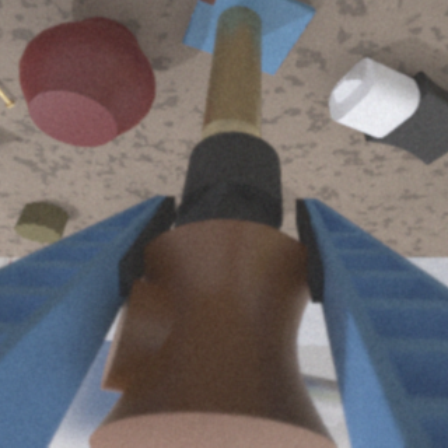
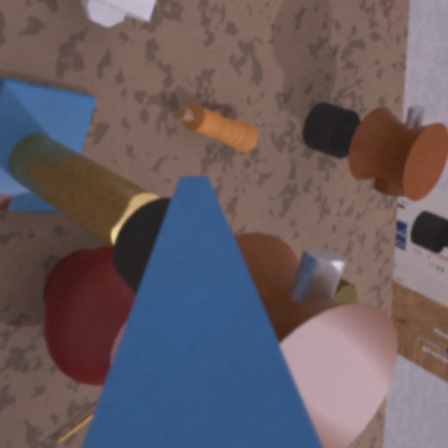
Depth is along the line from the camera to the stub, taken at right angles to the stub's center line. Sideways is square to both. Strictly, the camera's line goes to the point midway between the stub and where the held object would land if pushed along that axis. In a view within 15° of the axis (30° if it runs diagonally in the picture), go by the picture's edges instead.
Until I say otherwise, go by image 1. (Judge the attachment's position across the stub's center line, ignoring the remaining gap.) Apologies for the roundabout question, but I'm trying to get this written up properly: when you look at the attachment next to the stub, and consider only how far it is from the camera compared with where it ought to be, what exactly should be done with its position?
Move it farther from the camera

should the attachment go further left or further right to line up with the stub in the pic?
further left

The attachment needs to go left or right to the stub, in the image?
Left

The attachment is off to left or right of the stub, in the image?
Right

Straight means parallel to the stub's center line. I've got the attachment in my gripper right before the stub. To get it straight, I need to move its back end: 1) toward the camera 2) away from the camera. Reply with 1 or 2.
2

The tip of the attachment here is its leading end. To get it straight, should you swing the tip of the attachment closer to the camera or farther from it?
closer

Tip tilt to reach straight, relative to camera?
10° toward the camera.
